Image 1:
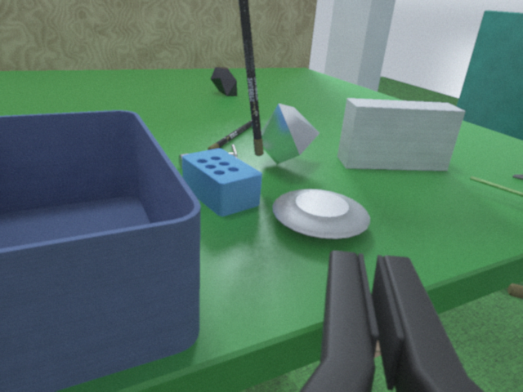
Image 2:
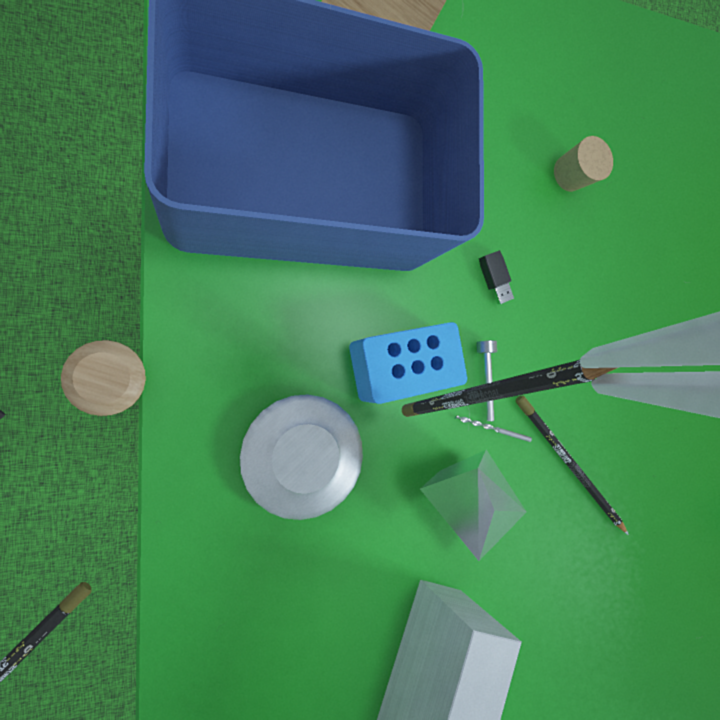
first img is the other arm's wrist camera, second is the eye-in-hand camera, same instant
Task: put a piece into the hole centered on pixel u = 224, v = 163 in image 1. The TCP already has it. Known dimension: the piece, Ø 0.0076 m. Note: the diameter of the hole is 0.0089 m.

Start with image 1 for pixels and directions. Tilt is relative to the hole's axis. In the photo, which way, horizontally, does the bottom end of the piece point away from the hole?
Right
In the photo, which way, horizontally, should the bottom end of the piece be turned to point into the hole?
Left
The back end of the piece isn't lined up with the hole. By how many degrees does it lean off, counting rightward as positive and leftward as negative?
-10°
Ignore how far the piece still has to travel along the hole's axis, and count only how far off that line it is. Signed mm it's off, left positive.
-28 mm
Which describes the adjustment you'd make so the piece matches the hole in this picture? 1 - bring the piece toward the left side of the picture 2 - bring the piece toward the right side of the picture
1
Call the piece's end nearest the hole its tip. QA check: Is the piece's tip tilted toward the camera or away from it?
The tip is tilted 2° away from the camera.
